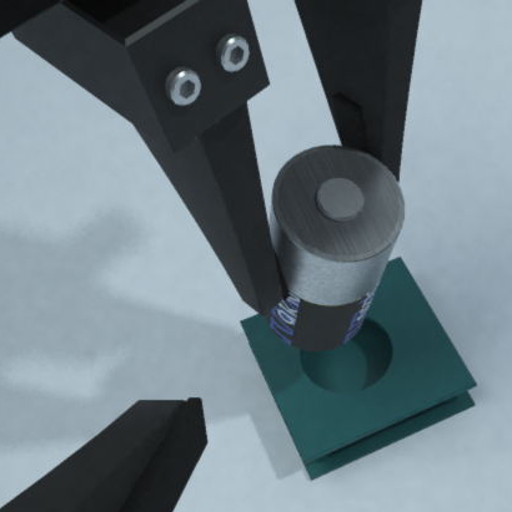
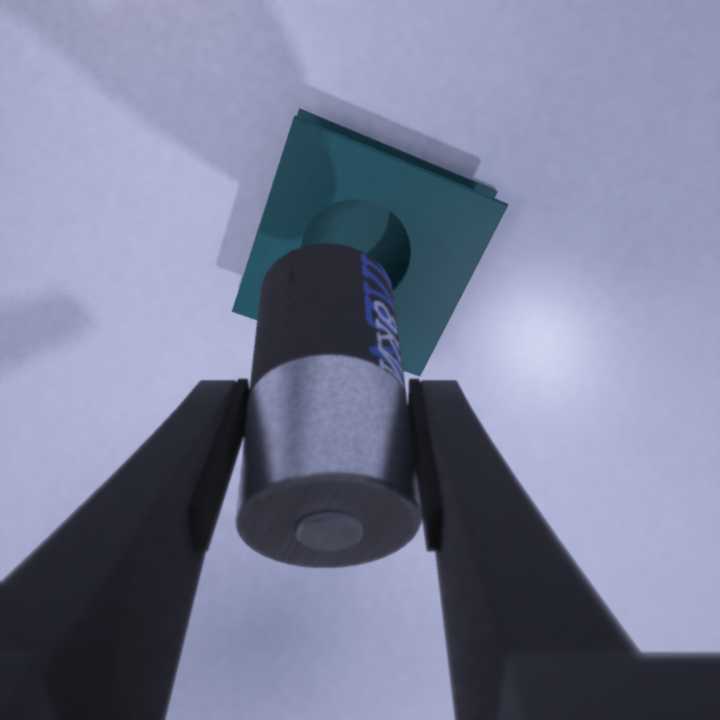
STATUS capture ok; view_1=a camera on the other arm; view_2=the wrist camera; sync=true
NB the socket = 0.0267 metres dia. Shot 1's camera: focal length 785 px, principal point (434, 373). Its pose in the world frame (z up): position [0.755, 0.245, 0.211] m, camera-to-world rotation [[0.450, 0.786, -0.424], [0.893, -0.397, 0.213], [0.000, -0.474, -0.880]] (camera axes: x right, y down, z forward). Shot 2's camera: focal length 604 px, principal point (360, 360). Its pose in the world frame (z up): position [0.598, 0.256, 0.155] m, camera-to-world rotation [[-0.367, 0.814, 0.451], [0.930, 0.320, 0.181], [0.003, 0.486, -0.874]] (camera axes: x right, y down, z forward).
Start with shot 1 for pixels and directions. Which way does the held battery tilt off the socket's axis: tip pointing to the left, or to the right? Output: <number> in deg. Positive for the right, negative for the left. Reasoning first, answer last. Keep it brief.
Tip at (314, 303)
50 mm back along its center line: (340, 201)
If it were straight, that would be at (280, 163)
The difference has a component of 50.1 px to the right
At about 5.16 px/mm, that's 50.1 / 5.16 = 9.7 mm
Its rear end leans asin(9.7 / 50) = 11° that way, so its tip points to the left
Answer: -11
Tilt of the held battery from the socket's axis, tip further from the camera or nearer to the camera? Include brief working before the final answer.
Tip at (314, 303)
50 mm back along its center line: (340, 201)
If it were straight, that would be at (280, 163)
The difference has a component of 40.9 px nearer to the camera
At about 3.89 px/mm, that's 40.9 / 3.89 = 10.5 mm
Its rear end leans asin(10.5 / 50) = 12° that way, so its tip points further from the camera
Answer: Further
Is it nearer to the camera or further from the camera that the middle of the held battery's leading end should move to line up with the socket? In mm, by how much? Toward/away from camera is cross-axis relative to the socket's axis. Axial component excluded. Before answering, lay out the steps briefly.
Shot 1: tip at (314, 303), socket at (346, 352)
Shot 2: tip at (326, 297), socket at (355, 254)
Let g be the gap along the axis, d the offset away from shot 1's camera, and s the offset to the right in shot 1
s ≈ -5.5 mm
In shot 1 it looks 13.5 mm out along the axis: 0.51 g + 0.86 d + 0.02 s = 13.5
In shot 2 it looks 8.4 mm out along the axis: 0.33 g - 0.79 d + 0.52 s = 8.4
Solving: g = 29.8 mm, d = -1.8 mm
Answer: Further, 1.8 mm
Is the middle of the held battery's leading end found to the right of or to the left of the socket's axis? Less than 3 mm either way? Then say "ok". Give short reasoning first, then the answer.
Tip at (314, 303), socket at (346, 352)
Gap along the axis ≈ 30.0 mm
Pushed straight in, it lands at (328, 361)
Its miss has a component of 19.4 px to the left
Scale that way ≈ 3.51 px/mm
Offset = 19.4 / 3.51 = 5.5 mm
Answer: Left
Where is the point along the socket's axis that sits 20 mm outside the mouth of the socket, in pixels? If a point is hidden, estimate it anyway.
(339, 314)
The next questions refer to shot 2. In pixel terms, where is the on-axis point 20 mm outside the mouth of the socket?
(355, 285)
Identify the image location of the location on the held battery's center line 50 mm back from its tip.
(329, 527)
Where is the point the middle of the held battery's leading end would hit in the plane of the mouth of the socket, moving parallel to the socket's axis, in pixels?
(332, 248)
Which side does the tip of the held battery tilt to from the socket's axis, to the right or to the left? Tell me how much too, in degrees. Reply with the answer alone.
Left, 4°
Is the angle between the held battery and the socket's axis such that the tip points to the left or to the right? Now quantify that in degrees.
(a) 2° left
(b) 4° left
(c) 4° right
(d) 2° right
b
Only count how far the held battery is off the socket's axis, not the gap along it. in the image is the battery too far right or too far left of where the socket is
too far left
